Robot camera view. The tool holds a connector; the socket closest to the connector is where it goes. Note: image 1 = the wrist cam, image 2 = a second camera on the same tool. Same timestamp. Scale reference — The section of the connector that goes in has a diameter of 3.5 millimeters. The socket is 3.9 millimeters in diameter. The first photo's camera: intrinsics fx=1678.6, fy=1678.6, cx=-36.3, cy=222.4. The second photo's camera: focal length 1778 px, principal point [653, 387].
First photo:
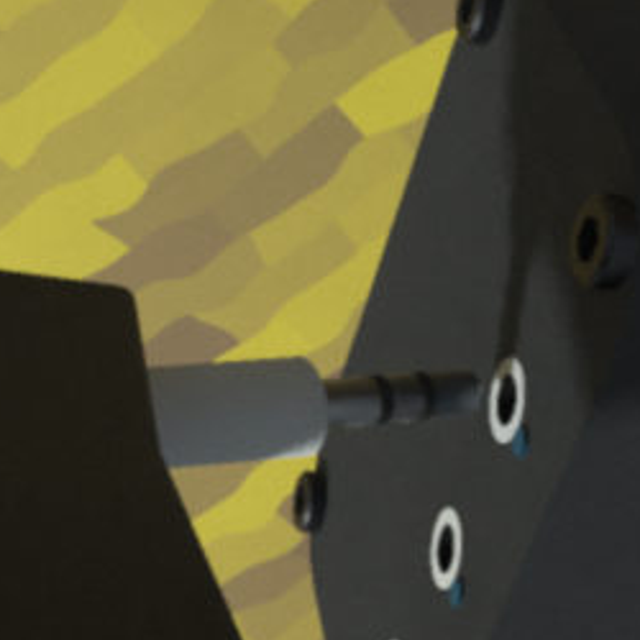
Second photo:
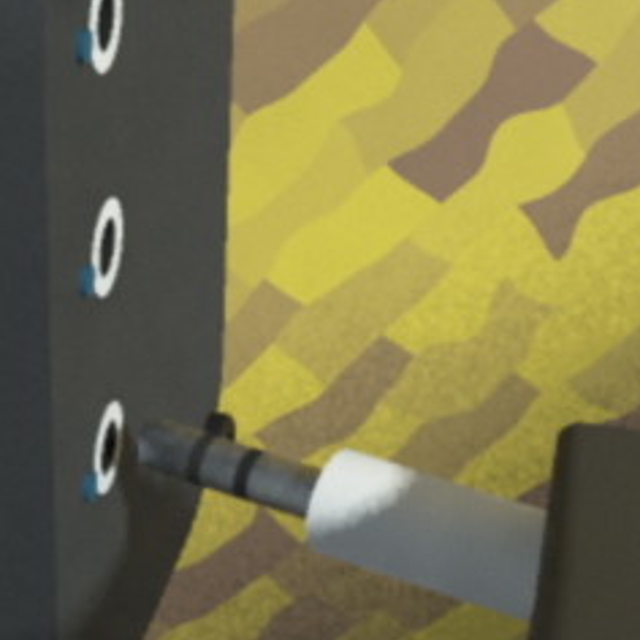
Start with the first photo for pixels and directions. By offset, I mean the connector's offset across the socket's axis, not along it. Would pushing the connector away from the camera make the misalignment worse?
Yes

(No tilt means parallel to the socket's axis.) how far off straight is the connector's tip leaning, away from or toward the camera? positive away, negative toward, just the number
+14°

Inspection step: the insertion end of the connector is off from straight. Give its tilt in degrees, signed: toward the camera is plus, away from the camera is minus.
-14°

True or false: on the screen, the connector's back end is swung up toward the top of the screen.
False
